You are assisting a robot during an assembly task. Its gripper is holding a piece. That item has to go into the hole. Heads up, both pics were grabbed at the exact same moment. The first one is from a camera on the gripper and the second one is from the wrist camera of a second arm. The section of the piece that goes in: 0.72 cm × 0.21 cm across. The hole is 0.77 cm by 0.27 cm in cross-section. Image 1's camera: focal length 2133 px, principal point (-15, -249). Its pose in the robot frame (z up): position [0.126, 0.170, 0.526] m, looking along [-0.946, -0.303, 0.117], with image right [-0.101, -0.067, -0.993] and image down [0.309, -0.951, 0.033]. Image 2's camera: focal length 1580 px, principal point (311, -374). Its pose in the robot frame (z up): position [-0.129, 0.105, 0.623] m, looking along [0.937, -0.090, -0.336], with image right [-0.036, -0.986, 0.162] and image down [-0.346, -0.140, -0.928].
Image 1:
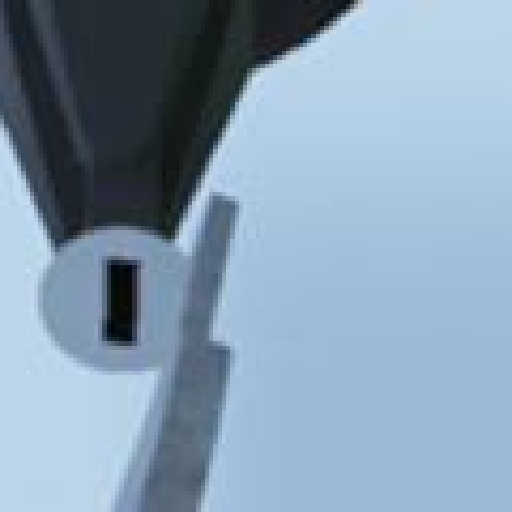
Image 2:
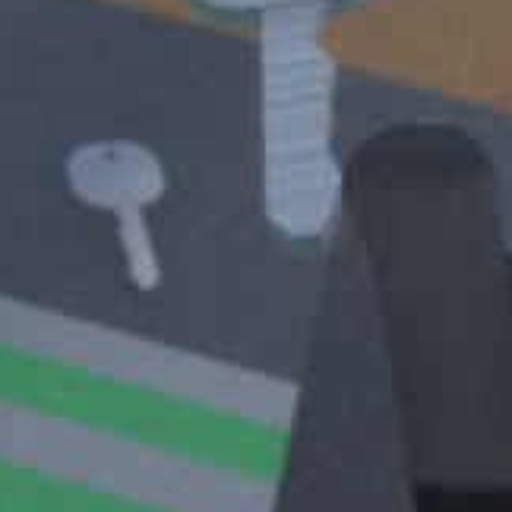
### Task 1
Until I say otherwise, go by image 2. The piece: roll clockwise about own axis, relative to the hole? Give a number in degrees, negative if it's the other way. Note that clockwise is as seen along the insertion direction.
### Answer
15
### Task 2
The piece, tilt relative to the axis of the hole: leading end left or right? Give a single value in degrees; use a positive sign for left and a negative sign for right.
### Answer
1
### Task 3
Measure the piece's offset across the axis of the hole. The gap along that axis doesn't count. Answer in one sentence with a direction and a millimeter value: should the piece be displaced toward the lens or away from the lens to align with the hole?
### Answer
It should be displaced 5.4 mm toward the lens.
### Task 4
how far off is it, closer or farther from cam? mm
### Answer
farther, 5.4 mm
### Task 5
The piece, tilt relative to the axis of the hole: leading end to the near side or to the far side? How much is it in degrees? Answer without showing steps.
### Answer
far side, 9°
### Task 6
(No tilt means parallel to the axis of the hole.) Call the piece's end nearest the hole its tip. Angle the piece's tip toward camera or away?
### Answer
toward
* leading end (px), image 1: (216, 216)
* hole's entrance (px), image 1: (121, 301)
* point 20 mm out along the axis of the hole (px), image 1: (119, 460)
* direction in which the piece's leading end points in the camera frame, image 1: [0.22, -0.28, 0.93]
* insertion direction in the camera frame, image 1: [0.07, -0.31, 0.95]
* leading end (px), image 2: (310, 244)
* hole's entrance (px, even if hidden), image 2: (419, 187)
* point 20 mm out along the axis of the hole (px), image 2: (396, 51)
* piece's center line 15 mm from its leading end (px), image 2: (303, 116)
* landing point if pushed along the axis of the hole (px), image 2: (311, 252)
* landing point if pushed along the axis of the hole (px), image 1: (216, 210)
